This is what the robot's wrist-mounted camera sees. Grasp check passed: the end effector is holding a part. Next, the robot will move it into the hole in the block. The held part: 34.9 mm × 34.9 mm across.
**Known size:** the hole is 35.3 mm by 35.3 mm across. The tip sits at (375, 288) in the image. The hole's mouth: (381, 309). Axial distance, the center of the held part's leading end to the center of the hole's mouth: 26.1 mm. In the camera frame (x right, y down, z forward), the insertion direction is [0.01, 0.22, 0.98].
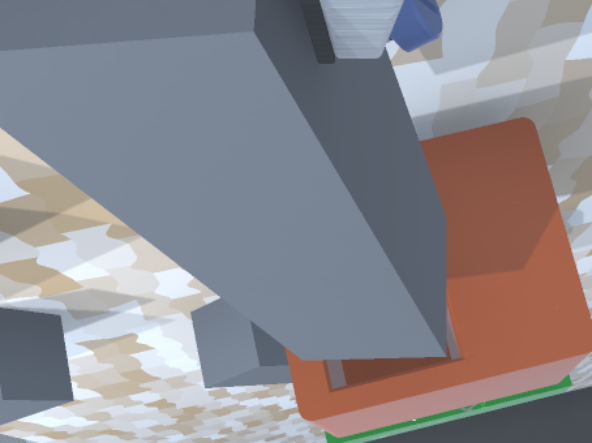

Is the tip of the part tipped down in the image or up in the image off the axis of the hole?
down

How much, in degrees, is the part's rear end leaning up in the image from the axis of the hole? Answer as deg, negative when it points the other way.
4

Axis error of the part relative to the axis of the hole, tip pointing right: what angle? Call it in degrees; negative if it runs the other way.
8

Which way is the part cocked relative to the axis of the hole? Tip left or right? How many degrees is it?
right, 8 degrees

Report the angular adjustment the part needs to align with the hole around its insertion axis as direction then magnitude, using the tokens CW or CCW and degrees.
CCW 14

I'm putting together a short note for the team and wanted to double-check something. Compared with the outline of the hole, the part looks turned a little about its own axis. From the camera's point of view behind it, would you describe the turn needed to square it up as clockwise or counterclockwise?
Counterclockwise

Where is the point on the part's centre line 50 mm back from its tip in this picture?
(322, 213)

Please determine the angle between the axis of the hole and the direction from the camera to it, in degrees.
12 degrees

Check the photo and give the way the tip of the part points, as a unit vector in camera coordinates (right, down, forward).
[0.14, 0.29, 0.95]

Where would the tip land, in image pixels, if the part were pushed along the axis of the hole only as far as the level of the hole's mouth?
(382, 309)
